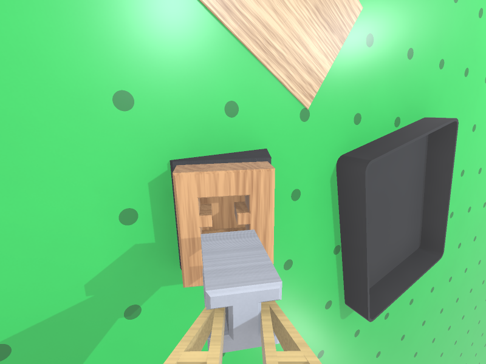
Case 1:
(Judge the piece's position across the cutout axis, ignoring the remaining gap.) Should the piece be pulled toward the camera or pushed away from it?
pulled
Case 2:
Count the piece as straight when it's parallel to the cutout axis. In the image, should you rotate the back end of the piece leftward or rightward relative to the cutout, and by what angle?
Leftward, 4°
